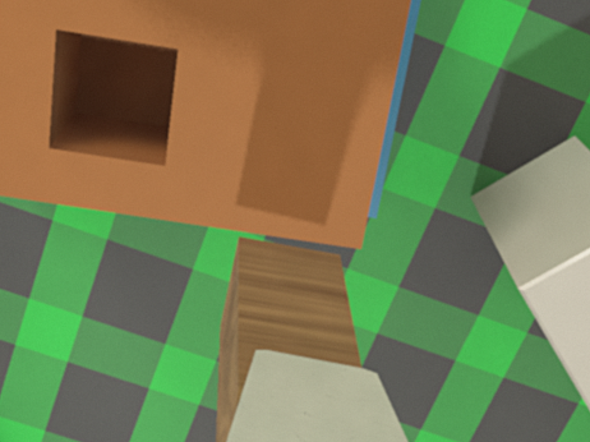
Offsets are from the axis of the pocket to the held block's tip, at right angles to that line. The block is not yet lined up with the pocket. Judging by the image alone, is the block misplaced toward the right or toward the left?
Toward the right

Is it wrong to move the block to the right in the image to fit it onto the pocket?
Yes

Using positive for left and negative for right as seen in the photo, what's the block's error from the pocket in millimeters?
-30.8 mm

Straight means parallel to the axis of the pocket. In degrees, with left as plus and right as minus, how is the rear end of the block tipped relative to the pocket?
-3°

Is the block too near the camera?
No

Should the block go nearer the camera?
Yes

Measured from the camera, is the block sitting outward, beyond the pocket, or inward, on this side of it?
Outward

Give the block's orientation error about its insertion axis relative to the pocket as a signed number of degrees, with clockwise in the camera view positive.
3°

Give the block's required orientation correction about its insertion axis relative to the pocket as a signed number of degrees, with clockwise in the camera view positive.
-3°

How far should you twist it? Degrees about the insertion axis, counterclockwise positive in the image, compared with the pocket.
+3

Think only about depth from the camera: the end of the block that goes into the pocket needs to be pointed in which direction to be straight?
Away from the camera

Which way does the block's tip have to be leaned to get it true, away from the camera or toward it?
Away
